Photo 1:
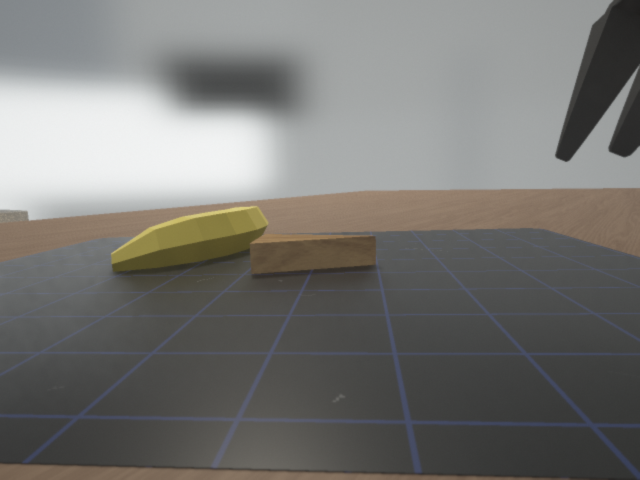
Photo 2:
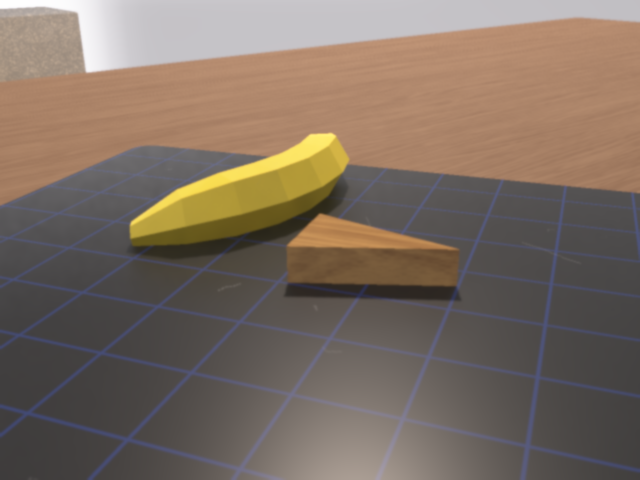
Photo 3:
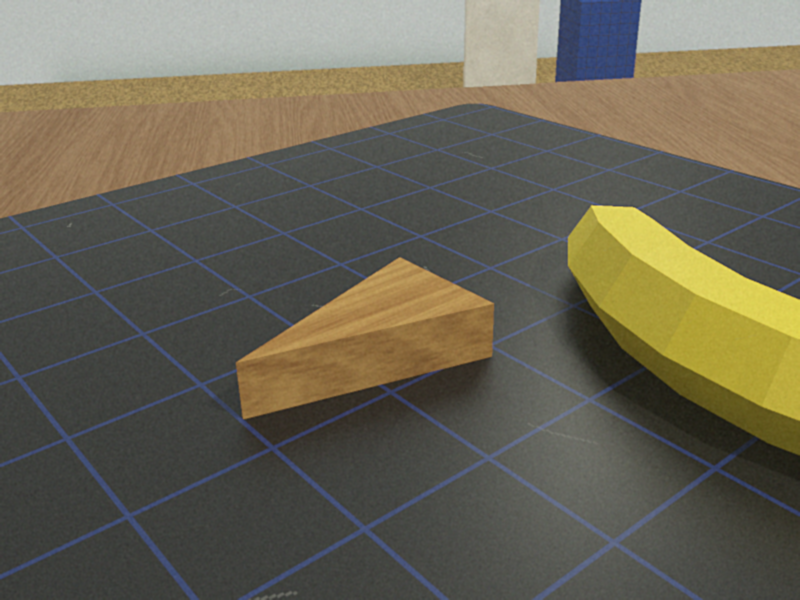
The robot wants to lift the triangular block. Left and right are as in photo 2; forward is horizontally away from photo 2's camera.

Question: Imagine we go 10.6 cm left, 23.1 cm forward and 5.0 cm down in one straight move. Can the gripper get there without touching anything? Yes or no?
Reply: No
